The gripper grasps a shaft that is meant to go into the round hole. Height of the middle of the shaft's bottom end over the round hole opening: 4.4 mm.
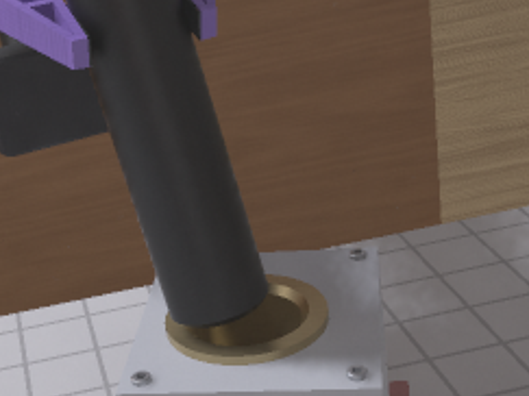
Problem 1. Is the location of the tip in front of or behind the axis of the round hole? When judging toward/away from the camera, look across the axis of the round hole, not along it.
in front

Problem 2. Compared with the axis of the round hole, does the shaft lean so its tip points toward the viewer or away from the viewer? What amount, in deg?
toward, 6 degrees

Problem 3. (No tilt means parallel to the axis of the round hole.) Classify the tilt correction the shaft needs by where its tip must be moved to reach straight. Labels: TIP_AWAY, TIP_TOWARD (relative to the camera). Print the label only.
TIP_AWAY

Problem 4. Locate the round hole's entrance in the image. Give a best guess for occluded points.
(245, 312)

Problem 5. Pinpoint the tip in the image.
(221, 307)

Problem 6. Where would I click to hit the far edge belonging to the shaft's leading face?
(220, 291)

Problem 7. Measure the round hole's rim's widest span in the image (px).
111 px

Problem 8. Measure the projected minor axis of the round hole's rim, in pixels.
55 px

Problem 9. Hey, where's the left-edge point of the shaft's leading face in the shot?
(179, 319)

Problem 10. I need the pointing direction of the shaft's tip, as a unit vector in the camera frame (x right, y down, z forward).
[0.30, 0.92, 0.23]

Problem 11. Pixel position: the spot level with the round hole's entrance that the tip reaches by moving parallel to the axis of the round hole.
(223, 322)

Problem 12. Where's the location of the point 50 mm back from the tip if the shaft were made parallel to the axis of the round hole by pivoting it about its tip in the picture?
(197, 123)

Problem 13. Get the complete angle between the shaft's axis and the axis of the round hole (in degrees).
12 degrees
